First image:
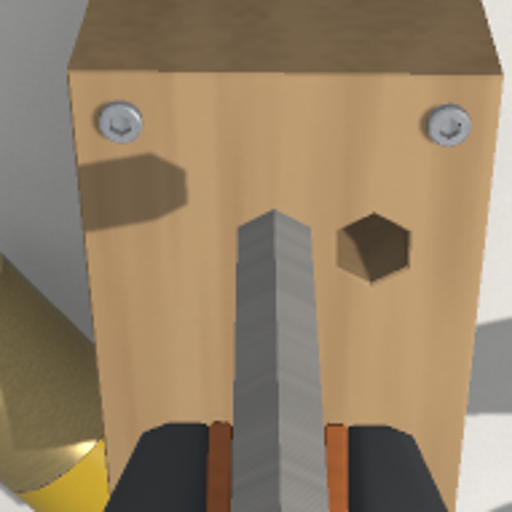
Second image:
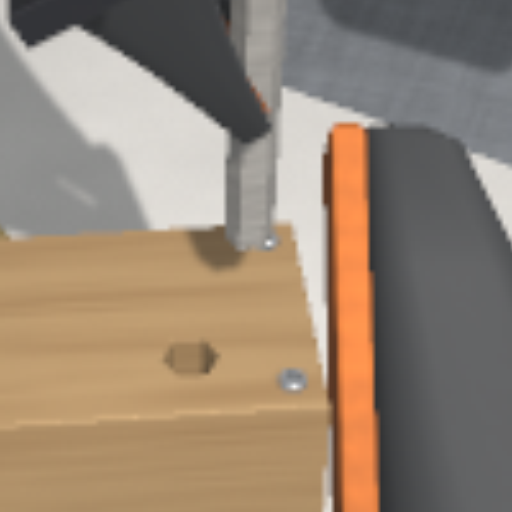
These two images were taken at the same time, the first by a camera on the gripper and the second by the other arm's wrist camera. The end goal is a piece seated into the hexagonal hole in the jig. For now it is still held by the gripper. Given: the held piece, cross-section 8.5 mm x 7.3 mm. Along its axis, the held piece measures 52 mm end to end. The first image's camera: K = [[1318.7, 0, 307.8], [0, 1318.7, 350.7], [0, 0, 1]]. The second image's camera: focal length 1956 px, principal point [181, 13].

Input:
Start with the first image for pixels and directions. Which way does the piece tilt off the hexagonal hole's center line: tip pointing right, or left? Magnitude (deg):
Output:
left, 1 deg

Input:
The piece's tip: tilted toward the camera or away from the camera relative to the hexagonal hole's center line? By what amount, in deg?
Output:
0 deg

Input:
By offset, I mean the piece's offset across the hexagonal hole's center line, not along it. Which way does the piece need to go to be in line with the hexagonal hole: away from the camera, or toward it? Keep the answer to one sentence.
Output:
It needs to go away from the camera.
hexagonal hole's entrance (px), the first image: [372, 250]
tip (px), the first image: [273, 244]
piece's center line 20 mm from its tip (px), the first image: [276, 362]
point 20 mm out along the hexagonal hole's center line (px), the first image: [381, 353]
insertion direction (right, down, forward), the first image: [-0.01, -0.60, 0.80]
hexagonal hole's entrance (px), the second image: [190, 356]
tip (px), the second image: [248, 235]
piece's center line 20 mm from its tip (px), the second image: [252, 143]
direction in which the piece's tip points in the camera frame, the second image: [-0.01, 0.81, 0.58]
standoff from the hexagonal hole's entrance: 16.4 mm
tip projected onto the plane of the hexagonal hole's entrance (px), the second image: [246, 307]
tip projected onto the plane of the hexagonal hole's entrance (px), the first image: [275, 165]

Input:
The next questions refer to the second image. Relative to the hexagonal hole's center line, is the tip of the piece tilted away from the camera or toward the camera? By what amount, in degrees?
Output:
away, 1 deg

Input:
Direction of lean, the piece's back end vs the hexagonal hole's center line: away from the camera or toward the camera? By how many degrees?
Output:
toward, 1 deg
